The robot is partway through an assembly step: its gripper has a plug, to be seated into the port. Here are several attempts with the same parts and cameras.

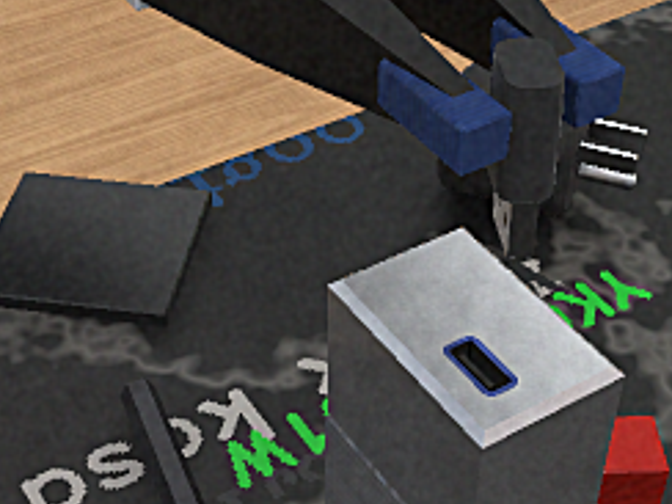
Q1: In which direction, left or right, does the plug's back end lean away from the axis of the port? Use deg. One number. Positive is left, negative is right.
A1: +1.3
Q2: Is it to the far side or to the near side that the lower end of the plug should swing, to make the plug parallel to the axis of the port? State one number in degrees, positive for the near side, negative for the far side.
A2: -1.8
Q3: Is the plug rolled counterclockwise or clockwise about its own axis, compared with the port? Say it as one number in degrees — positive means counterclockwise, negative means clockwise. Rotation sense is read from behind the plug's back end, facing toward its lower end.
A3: -26.4
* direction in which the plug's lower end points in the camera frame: [0.01, 0.73, 0.68]

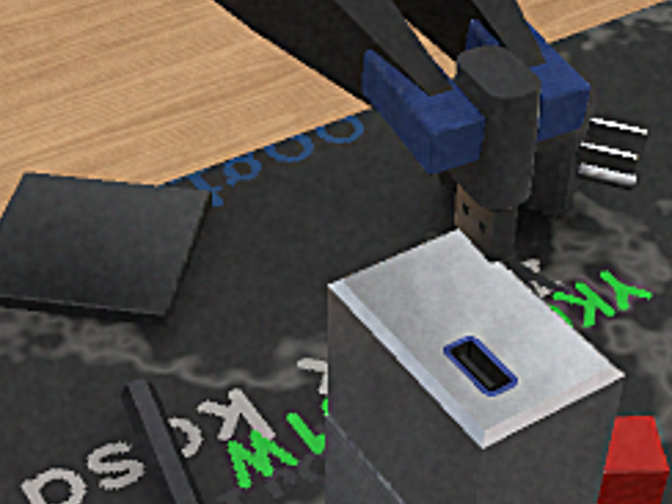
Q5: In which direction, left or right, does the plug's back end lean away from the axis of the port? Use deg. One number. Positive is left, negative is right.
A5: +0.6
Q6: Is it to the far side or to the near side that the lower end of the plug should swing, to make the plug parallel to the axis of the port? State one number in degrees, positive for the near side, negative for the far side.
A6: -0.7
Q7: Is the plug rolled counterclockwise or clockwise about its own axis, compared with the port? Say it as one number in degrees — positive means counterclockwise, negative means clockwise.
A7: -5.8
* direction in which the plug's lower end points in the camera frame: [0.00, 0.71, 0.70]

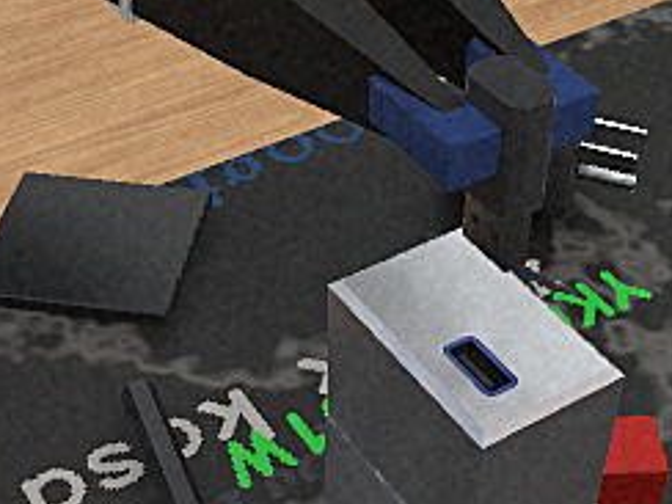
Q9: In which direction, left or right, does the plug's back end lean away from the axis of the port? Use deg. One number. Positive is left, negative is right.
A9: 0.0
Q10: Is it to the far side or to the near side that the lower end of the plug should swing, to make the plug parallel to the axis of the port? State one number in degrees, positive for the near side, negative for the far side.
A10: 0.0
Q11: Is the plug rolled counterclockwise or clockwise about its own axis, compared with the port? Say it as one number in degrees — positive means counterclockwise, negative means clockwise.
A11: 0.0
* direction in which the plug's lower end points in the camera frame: [0.00, 0.71, 0.71]

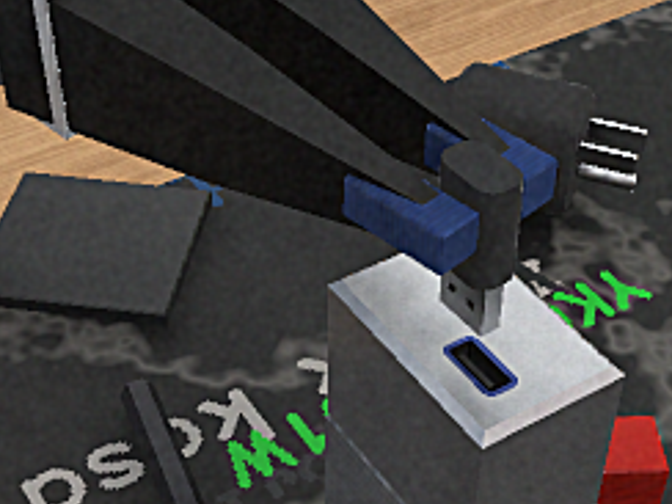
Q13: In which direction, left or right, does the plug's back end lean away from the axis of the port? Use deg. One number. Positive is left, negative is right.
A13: +0.5
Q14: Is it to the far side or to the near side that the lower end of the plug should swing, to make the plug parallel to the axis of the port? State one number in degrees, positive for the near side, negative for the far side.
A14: 0.0
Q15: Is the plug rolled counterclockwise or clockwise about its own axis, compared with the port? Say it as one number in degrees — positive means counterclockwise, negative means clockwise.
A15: +2.5
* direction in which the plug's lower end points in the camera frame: [0.00, 0.71, 0.71]

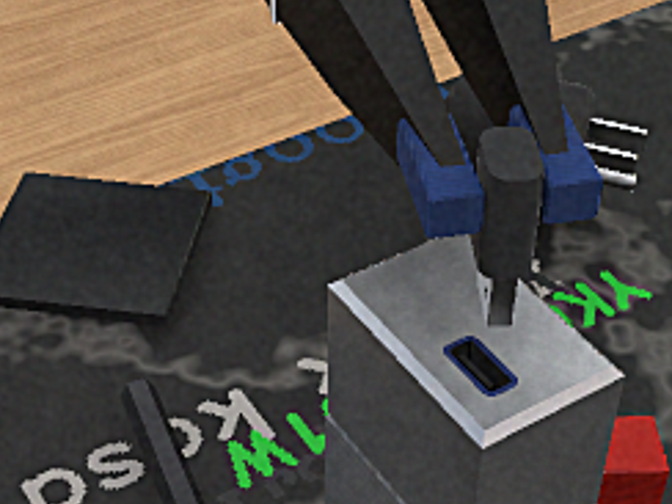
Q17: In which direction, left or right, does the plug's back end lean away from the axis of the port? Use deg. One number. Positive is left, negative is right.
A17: 0.0
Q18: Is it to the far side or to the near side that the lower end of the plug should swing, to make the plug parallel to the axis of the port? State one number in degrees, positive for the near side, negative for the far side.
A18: 0.0
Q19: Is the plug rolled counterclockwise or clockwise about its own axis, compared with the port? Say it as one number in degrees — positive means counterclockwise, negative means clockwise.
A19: -28.6
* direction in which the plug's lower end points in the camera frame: [0.00, 0.71, 0.71]

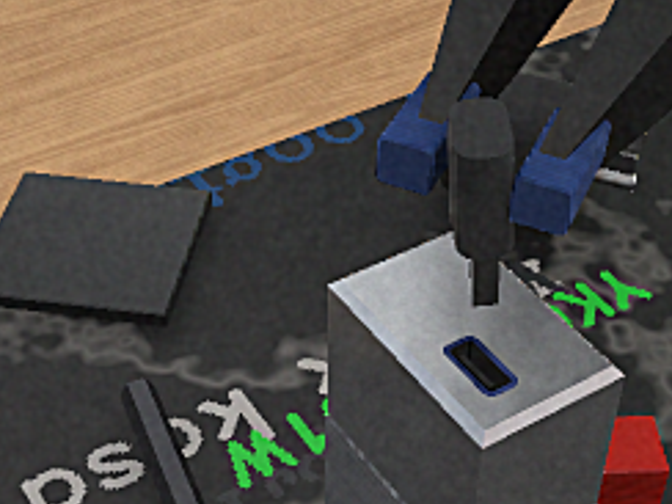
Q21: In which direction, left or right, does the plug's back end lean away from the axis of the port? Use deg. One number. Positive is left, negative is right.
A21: +4.3
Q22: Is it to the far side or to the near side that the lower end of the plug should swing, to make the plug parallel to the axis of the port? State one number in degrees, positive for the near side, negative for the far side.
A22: +3.7
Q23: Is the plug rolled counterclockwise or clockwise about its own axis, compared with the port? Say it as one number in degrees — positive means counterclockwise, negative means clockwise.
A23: -29.6
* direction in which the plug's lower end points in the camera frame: [0.08, 0.66, 0.74]

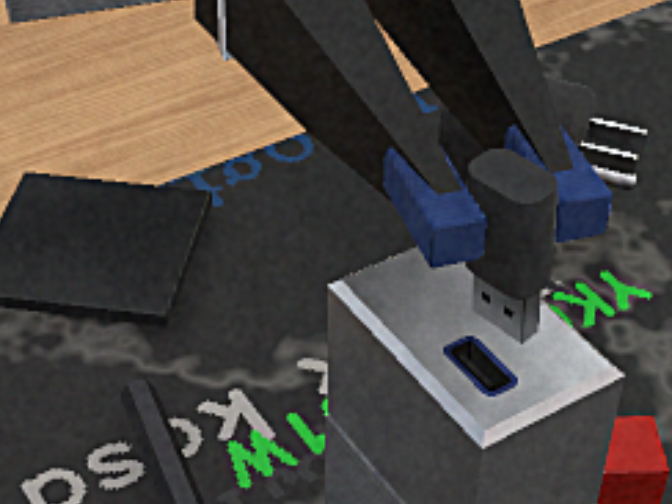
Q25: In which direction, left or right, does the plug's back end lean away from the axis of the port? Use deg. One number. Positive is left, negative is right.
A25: +2.9
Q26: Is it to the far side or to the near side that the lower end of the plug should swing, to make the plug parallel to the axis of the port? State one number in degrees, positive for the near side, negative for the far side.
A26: +2.6
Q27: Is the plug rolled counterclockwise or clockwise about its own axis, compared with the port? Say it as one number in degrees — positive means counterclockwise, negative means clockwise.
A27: +10.3
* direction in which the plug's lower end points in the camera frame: [0.05, 0.68, 0.73]
